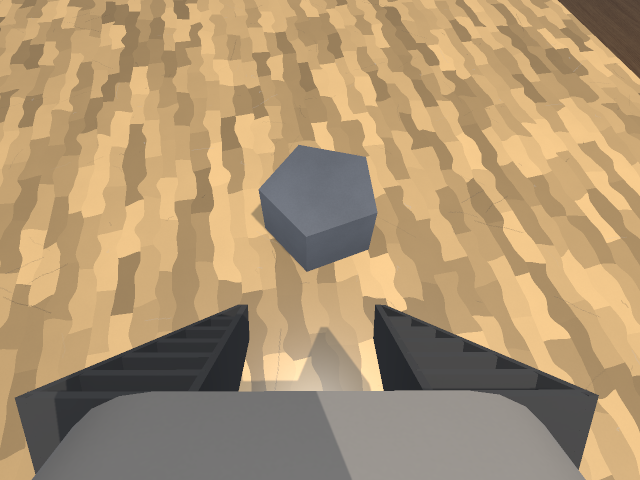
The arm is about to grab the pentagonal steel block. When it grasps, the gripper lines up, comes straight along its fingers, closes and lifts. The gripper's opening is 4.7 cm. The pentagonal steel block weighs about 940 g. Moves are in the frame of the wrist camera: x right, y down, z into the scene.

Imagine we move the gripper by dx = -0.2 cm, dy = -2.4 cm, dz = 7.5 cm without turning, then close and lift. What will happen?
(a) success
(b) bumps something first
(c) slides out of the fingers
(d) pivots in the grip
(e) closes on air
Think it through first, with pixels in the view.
Open fingertips: (268, 251) and (351, 251)
Their height above the table: 2.1 cm
Way in: clear.
The fingers overlap it by 0.8 cm from their tips.
They meet a corner or a slope.
That's too steep for friction to hold.
Answer: c
